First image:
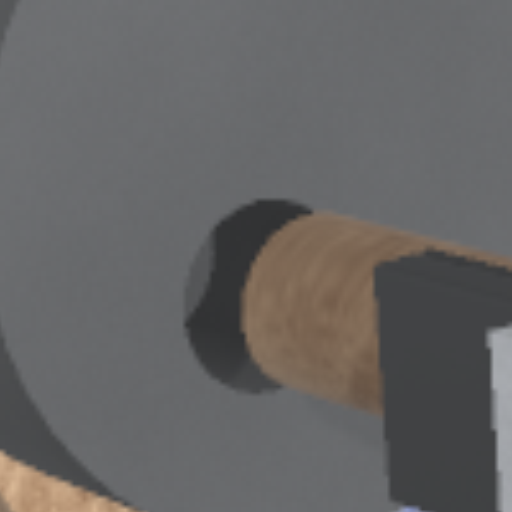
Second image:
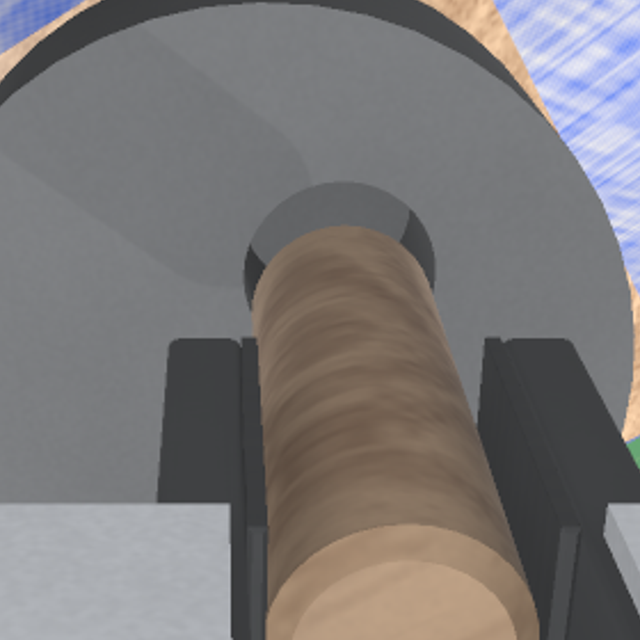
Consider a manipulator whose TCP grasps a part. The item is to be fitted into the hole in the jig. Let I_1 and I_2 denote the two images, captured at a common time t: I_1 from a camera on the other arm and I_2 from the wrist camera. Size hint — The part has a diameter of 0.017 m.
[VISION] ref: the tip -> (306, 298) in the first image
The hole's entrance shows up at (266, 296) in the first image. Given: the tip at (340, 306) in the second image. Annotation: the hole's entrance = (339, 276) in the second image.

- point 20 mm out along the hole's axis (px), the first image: (391, 333)
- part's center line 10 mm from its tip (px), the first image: (370, 317)
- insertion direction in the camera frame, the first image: [-0.59, -0.18, 0.78]
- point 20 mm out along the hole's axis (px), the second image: (355, 353)
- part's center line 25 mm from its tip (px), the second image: (360, 416)
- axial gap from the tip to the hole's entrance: 6.4 mm
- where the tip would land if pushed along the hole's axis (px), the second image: (336, 284)
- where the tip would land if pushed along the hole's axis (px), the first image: (267, 287)

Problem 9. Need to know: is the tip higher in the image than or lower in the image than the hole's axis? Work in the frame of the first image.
higher

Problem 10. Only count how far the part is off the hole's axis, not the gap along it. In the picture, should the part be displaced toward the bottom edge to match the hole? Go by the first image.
Yes

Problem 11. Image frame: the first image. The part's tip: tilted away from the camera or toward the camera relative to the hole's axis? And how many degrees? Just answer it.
0 deg

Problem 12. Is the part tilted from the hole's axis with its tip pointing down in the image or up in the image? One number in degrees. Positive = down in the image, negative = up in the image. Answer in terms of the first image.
0
